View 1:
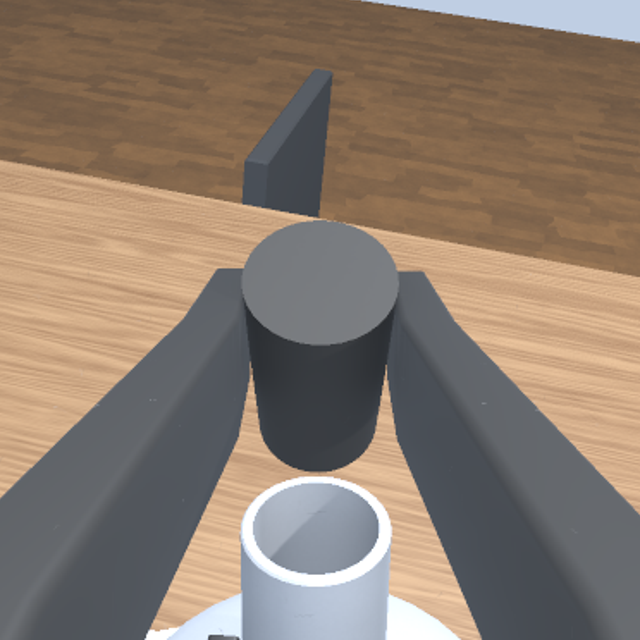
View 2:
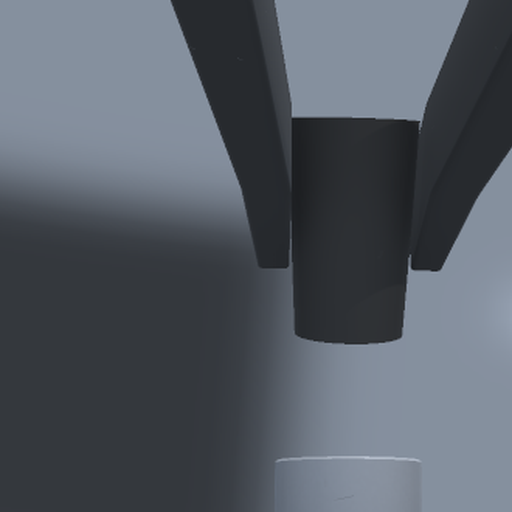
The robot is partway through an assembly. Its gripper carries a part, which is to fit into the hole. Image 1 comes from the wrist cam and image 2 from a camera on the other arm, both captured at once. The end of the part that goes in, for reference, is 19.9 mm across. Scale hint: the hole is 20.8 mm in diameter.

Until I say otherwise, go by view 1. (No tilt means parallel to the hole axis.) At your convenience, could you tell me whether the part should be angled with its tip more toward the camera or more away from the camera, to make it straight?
Toward
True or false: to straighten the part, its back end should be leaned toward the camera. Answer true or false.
false
